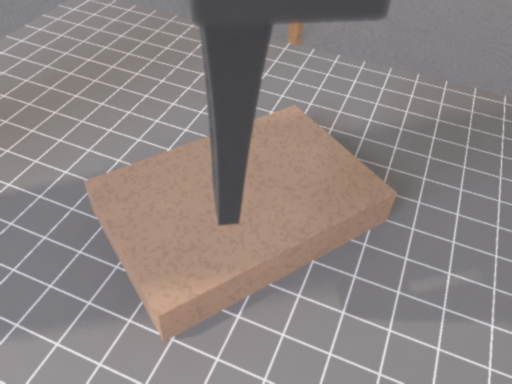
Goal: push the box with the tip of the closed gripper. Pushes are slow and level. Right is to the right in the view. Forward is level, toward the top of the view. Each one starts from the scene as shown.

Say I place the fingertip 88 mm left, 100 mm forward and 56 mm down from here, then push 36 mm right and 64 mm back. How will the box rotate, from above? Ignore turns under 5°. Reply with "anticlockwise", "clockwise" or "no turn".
anticlockwise

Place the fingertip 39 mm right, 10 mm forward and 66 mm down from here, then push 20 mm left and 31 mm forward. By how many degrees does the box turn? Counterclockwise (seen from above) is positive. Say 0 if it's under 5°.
0

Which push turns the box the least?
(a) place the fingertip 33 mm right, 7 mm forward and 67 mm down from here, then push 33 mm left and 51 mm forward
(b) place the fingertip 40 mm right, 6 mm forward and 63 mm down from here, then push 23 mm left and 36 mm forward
(b)

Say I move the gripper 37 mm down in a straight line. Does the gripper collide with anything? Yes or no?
No

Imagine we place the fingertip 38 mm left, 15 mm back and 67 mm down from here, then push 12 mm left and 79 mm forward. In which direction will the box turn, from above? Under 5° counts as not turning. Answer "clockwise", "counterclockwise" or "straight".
clockwise

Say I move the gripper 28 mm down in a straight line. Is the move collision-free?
Yes.

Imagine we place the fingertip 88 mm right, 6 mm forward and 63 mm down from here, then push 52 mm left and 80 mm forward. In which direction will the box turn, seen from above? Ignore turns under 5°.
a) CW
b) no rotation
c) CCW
c

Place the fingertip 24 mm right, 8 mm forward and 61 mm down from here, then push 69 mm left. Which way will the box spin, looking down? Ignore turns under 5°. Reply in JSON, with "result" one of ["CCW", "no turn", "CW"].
{"result": "CW"}

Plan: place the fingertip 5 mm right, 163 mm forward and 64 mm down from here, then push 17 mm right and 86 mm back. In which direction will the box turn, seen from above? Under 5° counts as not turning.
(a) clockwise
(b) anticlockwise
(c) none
a

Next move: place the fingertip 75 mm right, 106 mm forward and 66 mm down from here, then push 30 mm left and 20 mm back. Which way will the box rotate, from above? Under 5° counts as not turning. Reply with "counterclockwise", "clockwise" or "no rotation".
no rotation

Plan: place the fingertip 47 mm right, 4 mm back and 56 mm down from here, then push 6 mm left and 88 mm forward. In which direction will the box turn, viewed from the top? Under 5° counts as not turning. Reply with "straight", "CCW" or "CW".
CCW

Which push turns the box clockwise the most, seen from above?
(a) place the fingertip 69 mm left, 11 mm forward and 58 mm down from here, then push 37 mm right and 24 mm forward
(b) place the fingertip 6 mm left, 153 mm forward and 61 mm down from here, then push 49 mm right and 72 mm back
(b)

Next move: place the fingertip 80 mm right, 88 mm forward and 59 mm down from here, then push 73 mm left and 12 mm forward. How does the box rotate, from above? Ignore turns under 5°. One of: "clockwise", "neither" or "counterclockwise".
counterclockwise

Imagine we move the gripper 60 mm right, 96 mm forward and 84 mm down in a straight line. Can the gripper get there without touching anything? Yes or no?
No
